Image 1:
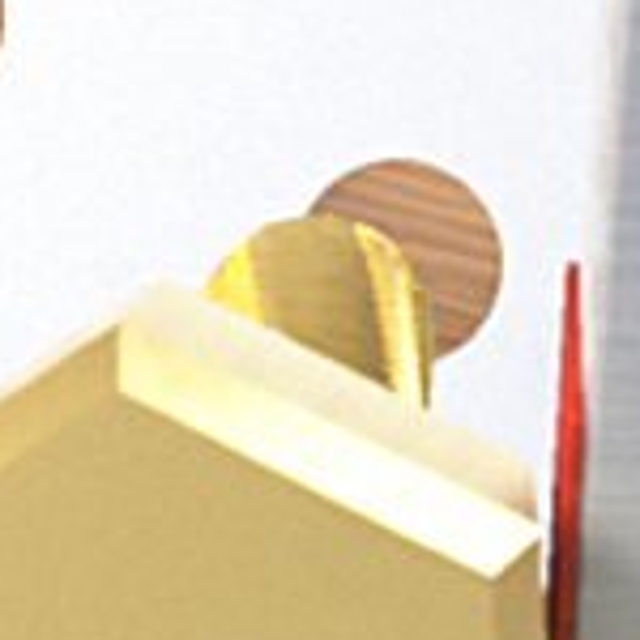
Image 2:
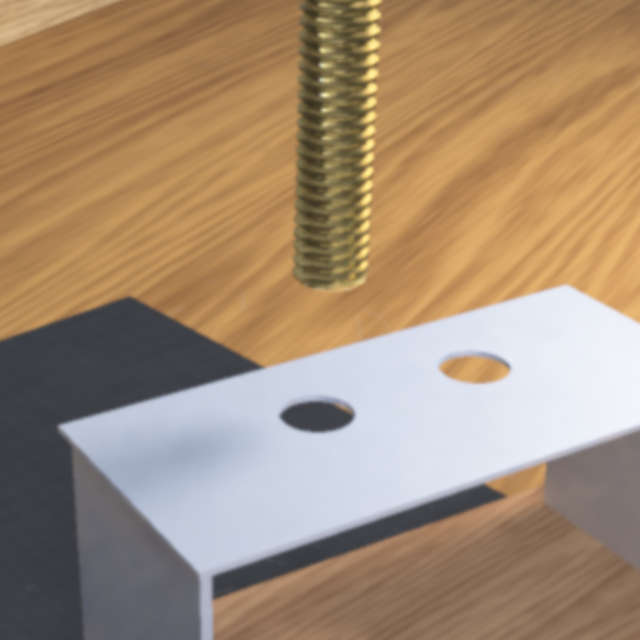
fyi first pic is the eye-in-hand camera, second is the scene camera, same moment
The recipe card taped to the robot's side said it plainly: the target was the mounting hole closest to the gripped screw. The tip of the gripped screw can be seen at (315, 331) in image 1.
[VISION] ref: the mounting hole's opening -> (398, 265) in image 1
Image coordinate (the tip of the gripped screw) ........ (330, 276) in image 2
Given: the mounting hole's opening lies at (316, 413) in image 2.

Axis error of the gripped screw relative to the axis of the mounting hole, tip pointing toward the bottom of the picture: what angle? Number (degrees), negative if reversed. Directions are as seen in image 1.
1

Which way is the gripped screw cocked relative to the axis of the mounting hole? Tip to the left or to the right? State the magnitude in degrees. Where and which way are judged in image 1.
0°
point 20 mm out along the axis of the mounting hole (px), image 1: (393, 296)
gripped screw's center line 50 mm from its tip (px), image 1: (277, 439)
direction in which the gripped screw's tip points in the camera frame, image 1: [0.00, -0.29, 0.96]
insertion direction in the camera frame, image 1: [0.00, -0.31, 0.95]
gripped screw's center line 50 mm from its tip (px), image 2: (336, 90)
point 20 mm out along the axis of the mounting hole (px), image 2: (317, 346)
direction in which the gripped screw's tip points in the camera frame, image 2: [-0.01, 0.90, 0.44]
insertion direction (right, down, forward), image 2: [0.01, 0.90, 0.43]
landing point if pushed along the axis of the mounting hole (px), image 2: (327, 404)
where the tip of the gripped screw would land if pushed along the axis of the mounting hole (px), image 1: (335, 267)
